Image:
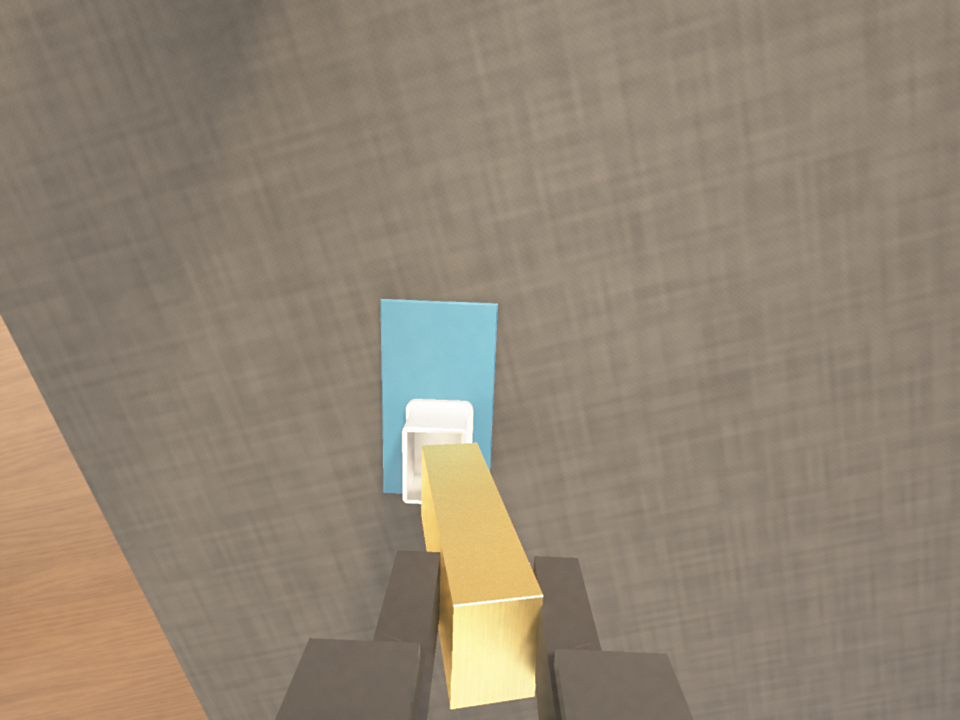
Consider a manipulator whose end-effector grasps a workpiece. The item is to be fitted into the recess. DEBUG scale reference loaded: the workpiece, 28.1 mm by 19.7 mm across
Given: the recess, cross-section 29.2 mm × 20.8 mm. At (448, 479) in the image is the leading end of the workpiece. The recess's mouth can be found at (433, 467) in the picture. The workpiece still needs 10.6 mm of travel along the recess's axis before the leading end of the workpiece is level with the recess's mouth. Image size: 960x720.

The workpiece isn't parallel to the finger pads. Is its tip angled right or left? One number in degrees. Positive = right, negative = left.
-12

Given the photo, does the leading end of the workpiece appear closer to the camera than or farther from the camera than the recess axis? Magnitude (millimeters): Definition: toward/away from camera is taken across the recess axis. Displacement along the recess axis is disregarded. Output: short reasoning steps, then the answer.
Tip at (448, 479), recess at (433, 467)
Gap along the axis ≈ 10.6 mm
Pushed straight in, it lands at (451, 465)
Its miss has a component of 5.1 px closer to the camera
Scale that way ≈ 2.36 px/mm
Offset = 5.1 / 2.36 = 2.2 mm
Final answer: 2.2 mm closer

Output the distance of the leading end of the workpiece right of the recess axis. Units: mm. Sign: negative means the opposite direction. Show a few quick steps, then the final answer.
Tip at (448, 479), recess at (433, 467)
Gap along the axis ≈ 10.6 mm
Pushed straight in, it lands at (451, 465)
Its miss has a component of 16.7 px right
Scale that way ≈ 2.62 px/mm
Offset = 16.7 / 2.62 = 6.4 mm
Final answer: 6.4

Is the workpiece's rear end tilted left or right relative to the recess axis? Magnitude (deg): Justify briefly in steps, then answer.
Tip at (448, 479)
50 mm back along its center line: (473, 571)
If it were straight, that would be at (435, 572)
The difference has a component of 38.1 px right
At about 3.7 px/mm, that's 38.1 / 3.7 = 10.3 mm
Its rear end leans asin(10.3 / 50) = 12° that way, so its tip points left
Final answer: 12° right
